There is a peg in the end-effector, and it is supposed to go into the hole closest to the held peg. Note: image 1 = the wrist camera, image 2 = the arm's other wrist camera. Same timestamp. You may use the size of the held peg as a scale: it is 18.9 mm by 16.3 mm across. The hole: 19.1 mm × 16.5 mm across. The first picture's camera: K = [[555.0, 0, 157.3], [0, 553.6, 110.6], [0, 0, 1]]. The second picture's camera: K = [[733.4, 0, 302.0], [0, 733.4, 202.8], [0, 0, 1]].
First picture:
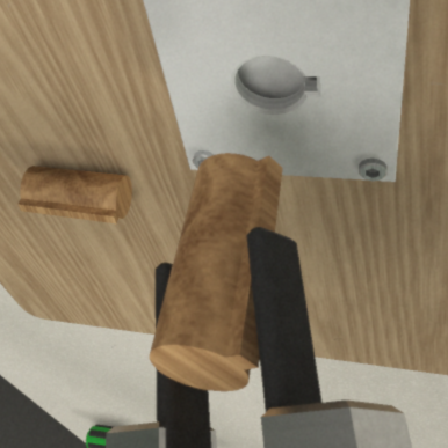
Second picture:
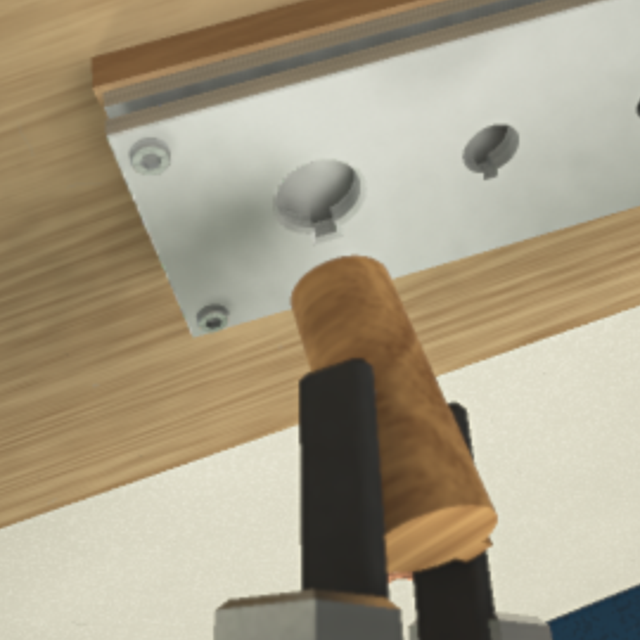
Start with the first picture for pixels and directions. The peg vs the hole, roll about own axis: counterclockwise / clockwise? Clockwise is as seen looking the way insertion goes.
counterclockwise

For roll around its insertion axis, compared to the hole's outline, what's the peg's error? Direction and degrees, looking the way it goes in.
Counterclockwise 34°

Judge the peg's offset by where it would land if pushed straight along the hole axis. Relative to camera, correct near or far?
Near
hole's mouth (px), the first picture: (268, 86)
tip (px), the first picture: (235, 179)
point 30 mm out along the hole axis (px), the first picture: (249, 184)
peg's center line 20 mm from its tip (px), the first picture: (219, 262)
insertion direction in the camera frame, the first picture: [0.27, -0.68, 0.68]
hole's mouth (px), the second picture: (320, 197)
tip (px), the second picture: (340, 292)
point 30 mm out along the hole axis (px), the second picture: (368, 318)
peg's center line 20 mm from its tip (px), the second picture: (380, 399)
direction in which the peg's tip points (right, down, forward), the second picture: [-0.24, -0.65, 0.72]
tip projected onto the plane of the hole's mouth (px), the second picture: (301, 187)
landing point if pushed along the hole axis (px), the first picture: (254, 96)

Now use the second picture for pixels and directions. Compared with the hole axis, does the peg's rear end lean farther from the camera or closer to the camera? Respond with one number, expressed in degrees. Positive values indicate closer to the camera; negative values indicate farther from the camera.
-1

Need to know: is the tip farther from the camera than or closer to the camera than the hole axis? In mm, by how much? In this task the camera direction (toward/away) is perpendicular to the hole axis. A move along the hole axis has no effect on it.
4.2 mm closer

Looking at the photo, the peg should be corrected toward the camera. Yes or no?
No
